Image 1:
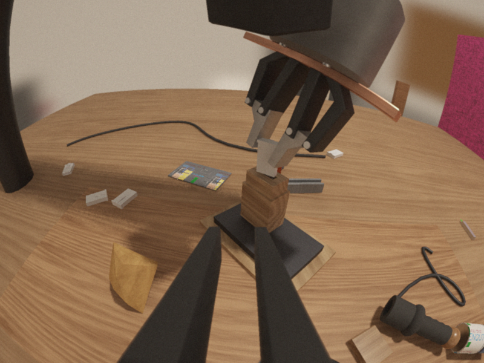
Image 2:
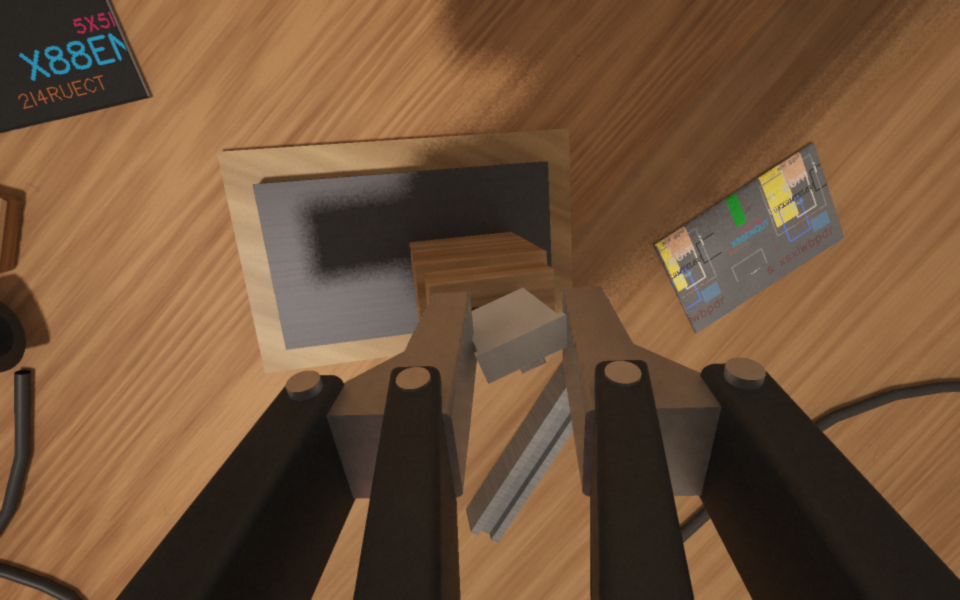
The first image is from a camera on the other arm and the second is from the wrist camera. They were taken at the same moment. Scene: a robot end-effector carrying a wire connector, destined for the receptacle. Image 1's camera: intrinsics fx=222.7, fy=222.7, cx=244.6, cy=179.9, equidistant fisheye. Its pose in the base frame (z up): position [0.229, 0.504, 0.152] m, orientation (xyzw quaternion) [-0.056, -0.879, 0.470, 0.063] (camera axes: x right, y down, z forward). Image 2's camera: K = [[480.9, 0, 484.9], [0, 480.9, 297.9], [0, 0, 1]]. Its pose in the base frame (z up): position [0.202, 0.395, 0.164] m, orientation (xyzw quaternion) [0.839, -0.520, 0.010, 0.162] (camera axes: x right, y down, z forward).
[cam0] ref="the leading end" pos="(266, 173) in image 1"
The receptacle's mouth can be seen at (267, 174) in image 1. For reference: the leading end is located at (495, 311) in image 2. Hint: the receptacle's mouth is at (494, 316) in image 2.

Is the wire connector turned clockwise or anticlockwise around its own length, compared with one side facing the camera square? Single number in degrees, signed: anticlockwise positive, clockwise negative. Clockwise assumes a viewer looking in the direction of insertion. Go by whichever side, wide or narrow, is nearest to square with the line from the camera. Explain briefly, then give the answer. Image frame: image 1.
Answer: Across its leading end, its midline runs from (257, 170) to (275, 176)
Square to the camera, that would run from (256, 172) to (276, 173)
So it's rolled about 23° clockwise
=> -23
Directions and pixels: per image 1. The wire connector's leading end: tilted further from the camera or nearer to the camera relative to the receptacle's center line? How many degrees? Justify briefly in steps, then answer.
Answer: Leading end at (266, 173)
20 mm back along its center line: (268, 150)
If it were straight, that would be at (269, 150)
The difference has a component of 0.5 px nearer to the camera
At about 0.57 px/mm, that's 0.5 / 0.57 = 0.9 mm
Its tail end leans asin(0.9 / 20) = 3° that way, so its leading end points further from the camera
=> further, 3°
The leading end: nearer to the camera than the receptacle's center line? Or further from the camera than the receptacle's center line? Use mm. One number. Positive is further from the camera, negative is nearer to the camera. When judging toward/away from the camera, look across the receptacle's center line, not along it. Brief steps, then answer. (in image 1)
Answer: Image 1: leading end at (266, 173), receptacle at (267, 174)
Image 2: leading end at (495, 311), receptacle at (494, 316)
Let g be the gap along the axis, d the offset away from image 1's camera, and s the offset to the right in image 1
s ≈ -1.1 mm
In image 1 it looks 0.7 mm out along the axis: 0.86 g + 0.52 d = 0.7
In image 2 it looks -0.9 mm out along the axis: 0.36 g + 0.91 d + 0.19 s = -0.9
Solving: g = 1.7 mm, d = -1.4 mm
=> -1.4
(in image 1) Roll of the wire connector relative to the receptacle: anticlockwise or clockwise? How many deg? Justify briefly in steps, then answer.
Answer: Across its leading end, its midline runs from (257, 170) to (275, 176)
Matched to the receptacle, that would run from (259, 168) to (273, 177)
So it's rolled about 18° anticlockwise
=> anticlockwise, 18°
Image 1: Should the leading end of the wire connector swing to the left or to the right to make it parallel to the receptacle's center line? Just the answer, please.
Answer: left
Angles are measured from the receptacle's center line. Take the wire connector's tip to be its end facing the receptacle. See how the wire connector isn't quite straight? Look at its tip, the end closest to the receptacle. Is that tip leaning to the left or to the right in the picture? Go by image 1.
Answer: Right
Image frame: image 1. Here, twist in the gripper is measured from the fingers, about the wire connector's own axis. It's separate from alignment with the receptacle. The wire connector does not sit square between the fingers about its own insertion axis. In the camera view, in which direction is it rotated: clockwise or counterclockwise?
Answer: Counterclockwise
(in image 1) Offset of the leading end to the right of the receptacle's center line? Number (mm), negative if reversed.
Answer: -1.1
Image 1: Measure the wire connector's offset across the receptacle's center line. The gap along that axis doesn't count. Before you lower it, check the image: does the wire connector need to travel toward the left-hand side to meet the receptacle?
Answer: No
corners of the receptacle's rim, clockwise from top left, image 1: (258, 170), (263, 168), (277, 177), (272, 179)
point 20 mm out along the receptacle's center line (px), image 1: (270, 151)
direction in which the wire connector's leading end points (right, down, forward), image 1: [-0.02, 0.81, 0.59]
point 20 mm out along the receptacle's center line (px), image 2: (516, 347)
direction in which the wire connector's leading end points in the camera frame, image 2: [-0.17, -0.21, 0.96]
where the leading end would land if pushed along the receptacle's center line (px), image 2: (494, 309)
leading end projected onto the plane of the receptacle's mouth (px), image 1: (266, 174)
